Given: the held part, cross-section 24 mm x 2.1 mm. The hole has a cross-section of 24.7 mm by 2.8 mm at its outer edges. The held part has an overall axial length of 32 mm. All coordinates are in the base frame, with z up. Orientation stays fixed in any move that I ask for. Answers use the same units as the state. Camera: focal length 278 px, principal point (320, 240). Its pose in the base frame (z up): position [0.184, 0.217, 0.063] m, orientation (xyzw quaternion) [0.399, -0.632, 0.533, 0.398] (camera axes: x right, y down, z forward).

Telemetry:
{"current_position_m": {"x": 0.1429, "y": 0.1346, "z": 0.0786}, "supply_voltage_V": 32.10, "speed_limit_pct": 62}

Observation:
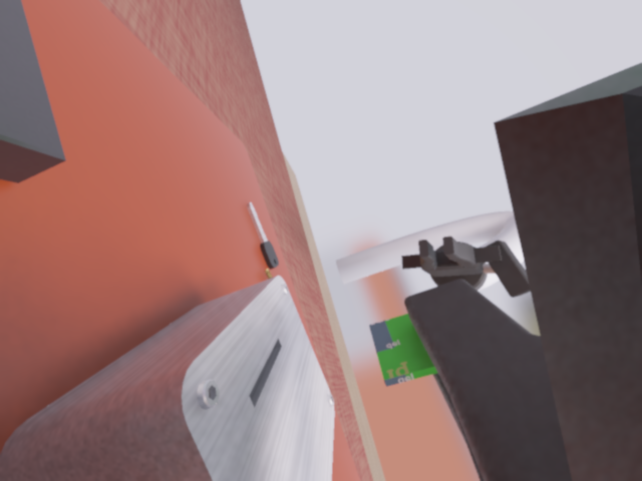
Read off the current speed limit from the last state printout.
62%

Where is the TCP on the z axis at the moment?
0.0786 m

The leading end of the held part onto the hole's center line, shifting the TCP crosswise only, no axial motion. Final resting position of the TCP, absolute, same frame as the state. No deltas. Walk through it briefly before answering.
Now at {"x": 0.1429, "y": 0.1346, "z": 0.0786}
Move by {"x": 0.0128, "y": 0.0149, "z": 0.0000}
x: 0.1429 + 0.0128 = 0.1557
y: 0.1346 + 0.0149 = 0.1495
z: 0.0786 + 0.0000 = 0.0786
Answer: {"x": 0.1557, "y": 0.1495, "z": 0.0786}

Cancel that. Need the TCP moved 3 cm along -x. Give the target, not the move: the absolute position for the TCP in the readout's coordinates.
{"x": 0.1129, "y": 0.1346, "z": 0.0786}
